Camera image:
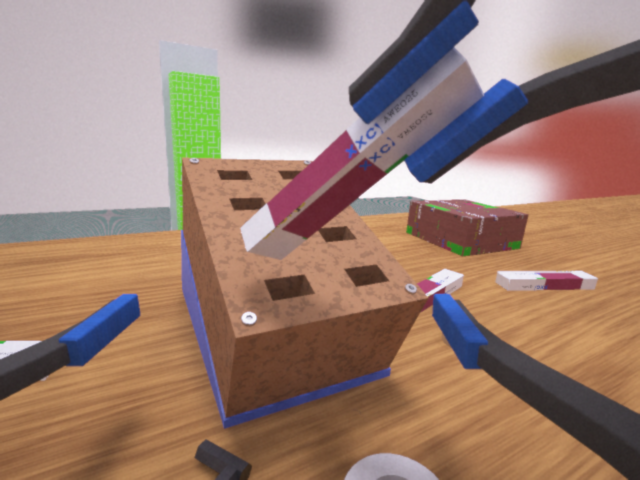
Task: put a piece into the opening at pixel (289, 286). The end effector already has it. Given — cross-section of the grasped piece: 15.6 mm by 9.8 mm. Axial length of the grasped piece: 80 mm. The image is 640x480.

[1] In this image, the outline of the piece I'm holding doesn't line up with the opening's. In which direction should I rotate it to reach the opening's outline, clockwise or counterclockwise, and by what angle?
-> Clockwise, 4°.
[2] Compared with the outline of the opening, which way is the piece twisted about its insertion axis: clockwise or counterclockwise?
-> It's twisted counterclockwise.
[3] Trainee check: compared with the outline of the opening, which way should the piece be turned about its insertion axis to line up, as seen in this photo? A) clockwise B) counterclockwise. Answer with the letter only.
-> A
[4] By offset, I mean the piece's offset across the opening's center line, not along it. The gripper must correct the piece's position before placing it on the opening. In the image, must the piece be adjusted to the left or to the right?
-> To the right
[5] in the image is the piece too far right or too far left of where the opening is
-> too far left
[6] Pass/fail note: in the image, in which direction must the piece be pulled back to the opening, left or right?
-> Right
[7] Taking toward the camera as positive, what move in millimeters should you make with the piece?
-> 3 mm
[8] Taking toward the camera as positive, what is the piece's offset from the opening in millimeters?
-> -3 mm
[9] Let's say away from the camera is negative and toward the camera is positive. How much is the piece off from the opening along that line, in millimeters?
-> -3 mm
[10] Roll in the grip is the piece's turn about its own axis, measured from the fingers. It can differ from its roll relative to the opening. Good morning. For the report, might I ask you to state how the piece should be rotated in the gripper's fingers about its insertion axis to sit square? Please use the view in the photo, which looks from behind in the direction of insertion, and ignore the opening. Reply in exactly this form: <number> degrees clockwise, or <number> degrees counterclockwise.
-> 29 degrees clockwise
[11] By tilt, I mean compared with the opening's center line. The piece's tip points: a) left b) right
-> a
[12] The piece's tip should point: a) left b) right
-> b
